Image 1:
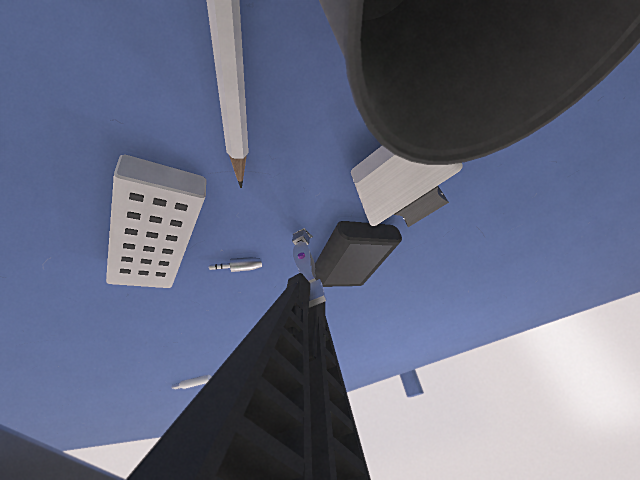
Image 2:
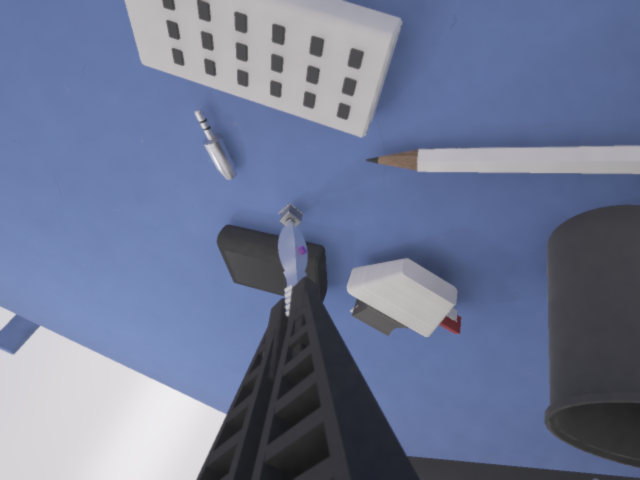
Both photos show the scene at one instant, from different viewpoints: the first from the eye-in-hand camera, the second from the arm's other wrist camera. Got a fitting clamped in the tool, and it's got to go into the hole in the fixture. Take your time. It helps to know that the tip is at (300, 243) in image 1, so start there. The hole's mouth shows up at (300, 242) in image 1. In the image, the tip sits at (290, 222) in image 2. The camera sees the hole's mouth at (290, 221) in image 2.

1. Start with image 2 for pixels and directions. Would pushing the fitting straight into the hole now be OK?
Not yet. Swing the fitting's tail end 9° to the left and 8° toward the viewer, pivoting on its tip. Twist it 11° anticlockwise, as seen from its tail end. Then push it straight in.
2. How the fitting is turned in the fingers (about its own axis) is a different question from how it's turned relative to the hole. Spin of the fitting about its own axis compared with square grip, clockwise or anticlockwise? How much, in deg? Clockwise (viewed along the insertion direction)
Unclear from this view: somewhere between 33° clockwise and 1° anticlockwise. I'd look again from closer, or from another side.
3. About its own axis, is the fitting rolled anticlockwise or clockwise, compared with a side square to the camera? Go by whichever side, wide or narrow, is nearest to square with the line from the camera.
Anticlockwise
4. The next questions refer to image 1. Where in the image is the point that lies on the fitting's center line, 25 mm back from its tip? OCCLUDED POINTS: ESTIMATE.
(304, 262)
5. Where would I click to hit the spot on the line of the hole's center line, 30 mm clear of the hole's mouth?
(295, 270)
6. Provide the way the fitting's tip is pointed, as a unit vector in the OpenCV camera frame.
[-0.19, -0.44, 0.88]
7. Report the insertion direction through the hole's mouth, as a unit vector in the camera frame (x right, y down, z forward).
[0.01, -0.51, 0.86]
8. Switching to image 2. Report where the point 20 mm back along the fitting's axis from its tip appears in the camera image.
(292, 247)
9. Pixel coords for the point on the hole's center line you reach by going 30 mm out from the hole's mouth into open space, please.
(284, 253)
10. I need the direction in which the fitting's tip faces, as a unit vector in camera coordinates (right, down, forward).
[-0.12, -0.63, 0.77]
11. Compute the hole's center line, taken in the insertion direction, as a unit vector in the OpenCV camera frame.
[0.01, -0.50, 0.87]
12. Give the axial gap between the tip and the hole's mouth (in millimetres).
0.6
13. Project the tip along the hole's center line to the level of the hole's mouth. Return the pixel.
(290, 221)
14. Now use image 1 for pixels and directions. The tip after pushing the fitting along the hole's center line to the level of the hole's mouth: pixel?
(300, 242)
